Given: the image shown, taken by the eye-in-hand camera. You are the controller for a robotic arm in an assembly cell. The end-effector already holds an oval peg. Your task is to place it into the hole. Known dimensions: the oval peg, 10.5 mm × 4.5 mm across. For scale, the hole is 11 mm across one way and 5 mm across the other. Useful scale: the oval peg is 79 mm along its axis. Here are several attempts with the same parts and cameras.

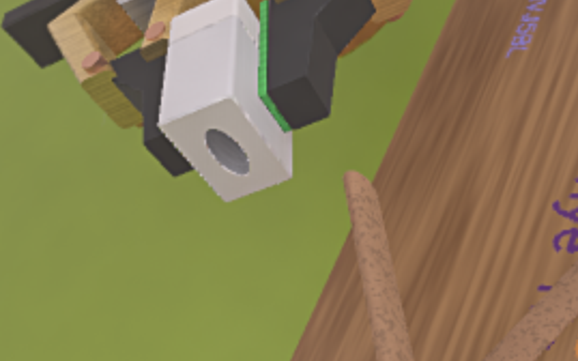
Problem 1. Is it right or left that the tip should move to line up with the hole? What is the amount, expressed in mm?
left, 23 mm
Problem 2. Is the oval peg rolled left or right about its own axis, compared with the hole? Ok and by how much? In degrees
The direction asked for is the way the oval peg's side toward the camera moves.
left, 2 degrees
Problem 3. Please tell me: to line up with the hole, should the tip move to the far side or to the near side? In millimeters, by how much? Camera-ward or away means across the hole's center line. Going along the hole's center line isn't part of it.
near side, 5 mm
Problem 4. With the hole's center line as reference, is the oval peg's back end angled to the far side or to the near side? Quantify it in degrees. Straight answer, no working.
near side, 3 degrees
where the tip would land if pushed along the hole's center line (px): [359, 177]

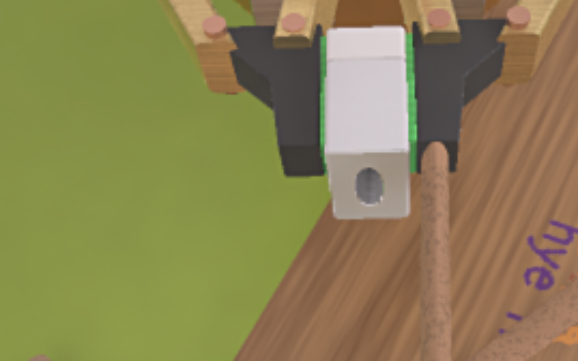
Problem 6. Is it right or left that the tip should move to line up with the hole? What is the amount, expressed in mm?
left, 11 mm
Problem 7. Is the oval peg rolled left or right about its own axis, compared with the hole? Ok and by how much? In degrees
right, 3 degrees
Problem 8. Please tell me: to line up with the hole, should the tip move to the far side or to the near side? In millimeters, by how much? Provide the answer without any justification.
far side, 8 mm
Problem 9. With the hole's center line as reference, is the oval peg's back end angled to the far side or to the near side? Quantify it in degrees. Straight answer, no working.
near side, 6 degrees
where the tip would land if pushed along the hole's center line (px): [434, 158]

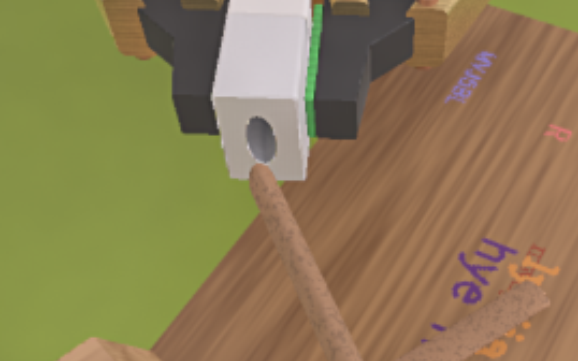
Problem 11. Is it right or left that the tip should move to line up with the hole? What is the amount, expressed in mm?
left, 1 mm
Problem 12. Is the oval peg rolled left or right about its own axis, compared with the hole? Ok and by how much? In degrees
left, 5 degrees
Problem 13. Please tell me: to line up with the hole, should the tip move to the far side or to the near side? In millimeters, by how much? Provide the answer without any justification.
far side, 2 mm
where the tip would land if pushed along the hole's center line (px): [268, 135]

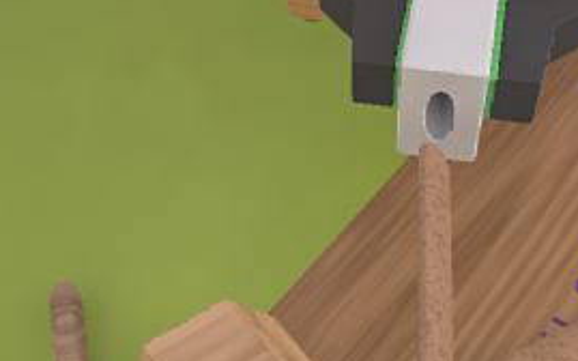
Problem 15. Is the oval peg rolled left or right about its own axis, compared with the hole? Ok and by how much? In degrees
left, 21 degrees
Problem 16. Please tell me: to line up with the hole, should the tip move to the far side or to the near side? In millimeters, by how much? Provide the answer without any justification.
near side, 4 mm
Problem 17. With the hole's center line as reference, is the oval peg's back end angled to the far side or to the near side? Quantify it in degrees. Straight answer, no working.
near side, 2 degrees
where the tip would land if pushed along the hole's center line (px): [438, 134]

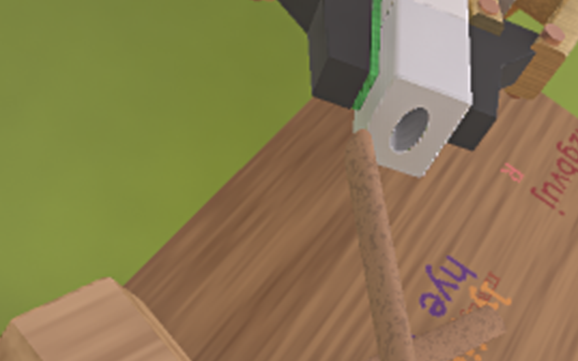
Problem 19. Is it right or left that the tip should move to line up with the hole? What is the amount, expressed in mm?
right, 9 mm
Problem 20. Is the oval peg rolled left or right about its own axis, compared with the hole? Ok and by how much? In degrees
left, 13 degrees
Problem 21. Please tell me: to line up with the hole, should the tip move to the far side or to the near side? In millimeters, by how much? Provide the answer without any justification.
far side, 3 mm
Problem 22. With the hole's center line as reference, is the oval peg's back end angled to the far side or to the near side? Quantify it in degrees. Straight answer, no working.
far side, 3 degrees
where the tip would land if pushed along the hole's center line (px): [359, 115]

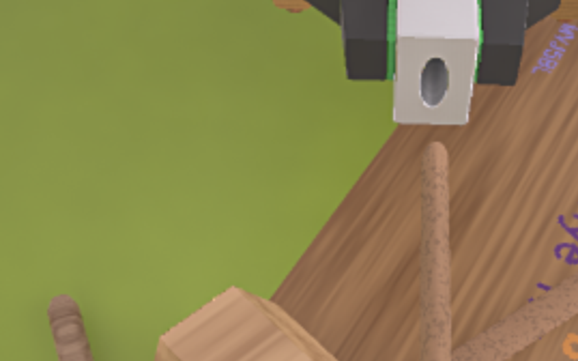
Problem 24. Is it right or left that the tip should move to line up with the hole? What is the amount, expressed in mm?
0 mm
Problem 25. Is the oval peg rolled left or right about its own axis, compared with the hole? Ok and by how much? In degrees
0 degrees
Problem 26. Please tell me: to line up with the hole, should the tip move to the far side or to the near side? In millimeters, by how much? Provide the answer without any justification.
0 mm
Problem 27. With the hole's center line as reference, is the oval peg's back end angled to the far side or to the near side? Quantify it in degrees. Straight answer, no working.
0 degrees
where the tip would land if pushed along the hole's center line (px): [433, 83]

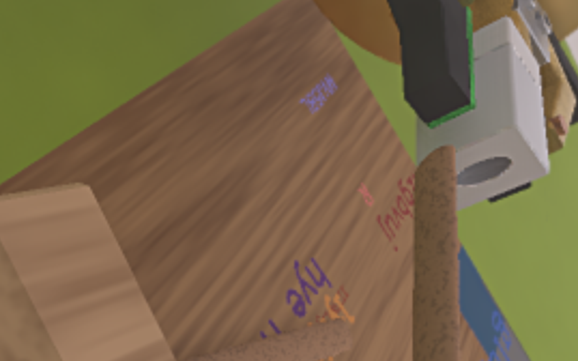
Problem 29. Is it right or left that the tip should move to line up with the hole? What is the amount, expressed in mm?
right, 8 mm
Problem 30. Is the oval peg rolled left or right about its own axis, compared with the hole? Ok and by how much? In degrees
left, 25 degrees
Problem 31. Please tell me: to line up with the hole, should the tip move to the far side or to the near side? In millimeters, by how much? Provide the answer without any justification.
far side, 7 mm
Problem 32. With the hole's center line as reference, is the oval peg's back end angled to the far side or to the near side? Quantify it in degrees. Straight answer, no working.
0 degrees
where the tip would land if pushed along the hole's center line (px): [434, 146]

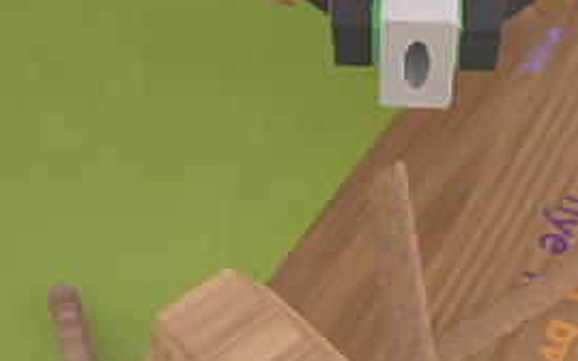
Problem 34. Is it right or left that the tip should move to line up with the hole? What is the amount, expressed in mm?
right, 5 mm
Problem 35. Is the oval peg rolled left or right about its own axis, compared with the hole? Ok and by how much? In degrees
right, 29 degrees
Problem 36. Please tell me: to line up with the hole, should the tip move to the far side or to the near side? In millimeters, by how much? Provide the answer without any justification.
near side, 1 mm
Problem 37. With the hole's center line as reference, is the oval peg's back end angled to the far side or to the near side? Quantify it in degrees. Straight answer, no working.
near side, 3 degrees
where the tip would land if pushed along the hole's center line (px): [389, 70]
